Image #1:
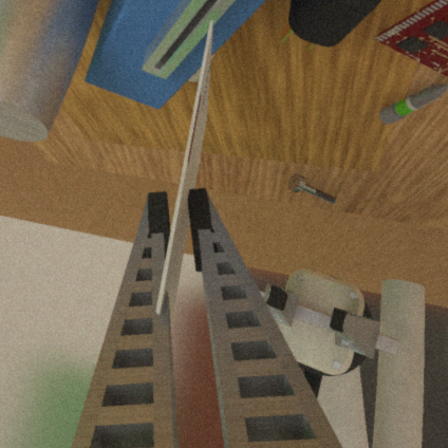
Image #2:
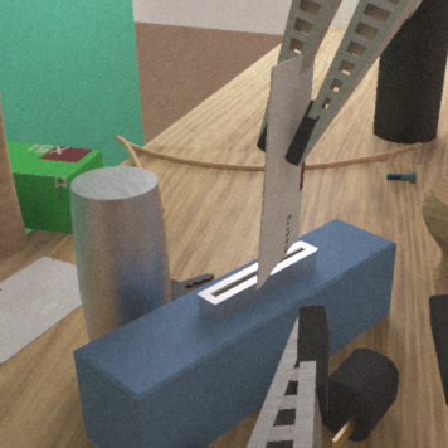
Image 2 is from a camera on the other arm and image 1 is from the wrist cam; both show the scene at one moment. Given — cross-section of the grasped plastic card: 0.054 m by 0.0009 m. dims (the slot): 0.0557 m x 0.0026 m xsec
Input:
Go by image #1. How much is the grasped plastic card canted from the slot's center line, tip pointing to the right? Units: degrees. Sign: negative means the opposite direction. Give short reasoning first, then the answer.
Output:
Tip at (208, 74)
50 mm back along its center line: (185, 206)
If it were straight, that would be at (180, 210)
The difference has a component of 3.5 px to the right
At about 3.3 px/mm, that's 3.5 / 3.3 = 1.1 mm
Its rear end leans asin(1.1 / 50) = 1° that way, so its tip points to the left
So: -1

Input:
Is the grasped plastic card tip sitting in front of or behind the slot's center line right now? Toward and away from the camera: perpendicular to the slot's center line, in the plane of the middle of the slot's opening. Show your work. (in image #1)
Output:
Image #1: tip at (208, 74), slot at (184, 35)
Image #2: tip at (278, 262), slot at (261, 270)
Let g be the gap along the axis, d the offset away from image #1's camera, and s the offset to the right in image #1
s ≈ 11.1 mm
In image #1 it looks 10.9 mm out along the axis: 0.82 g + 0.58 d - 0.02 s = 10.9
In image #2 it looks 3.2 mm out along the axis: 0.86 g - 0.46 d - 0.23 s = 3.2
Solving: g = 9.6 mm, d = 5.5 mm
So: Behind

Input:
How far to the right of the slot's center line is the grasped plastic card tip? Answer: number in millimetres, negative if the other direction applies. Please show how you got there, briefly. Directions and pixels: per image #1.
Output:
Tip at (208, 74), slot at (184, 35)
Gap along the axis ≈ 9.7 mm
Pushed straight in, it lands at (213, 51)
Its miss has a component of 31.4 px to the right
Scale that way ≈ 2.84 px/mm
Offset = 31.4 / 2.84 = 11.1 mm
So: 11.1

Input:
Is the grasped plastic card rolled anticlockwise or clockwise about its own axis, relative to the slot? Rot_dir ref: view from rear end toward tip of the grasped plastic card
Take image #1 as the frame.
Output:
Anticlockwise

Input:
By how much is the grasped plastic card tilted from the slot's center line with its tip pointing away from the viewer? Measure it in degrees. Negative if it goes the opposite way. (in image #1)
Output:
5

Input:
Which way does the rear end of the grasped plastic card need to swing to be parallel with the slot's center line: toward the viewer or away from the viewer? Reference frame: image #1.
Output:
Away
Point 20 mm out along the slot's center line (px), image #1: (172, 84)
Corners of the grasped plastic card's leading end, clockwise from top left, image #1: (210, 23), (213, 23), (207, 113), (205, 113)
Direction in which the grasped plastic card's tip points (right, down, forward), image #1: [0.21, -0.85, 0.48]
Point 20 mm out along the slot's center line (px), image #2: (261, 230)
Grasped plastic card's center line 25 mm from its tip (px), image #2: (283, 207)
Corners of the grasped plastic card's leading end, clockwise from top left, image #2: (295, 239), (297, 240), (259, 288), (257, 288)
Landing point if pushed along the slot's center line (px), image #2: (278, 281)
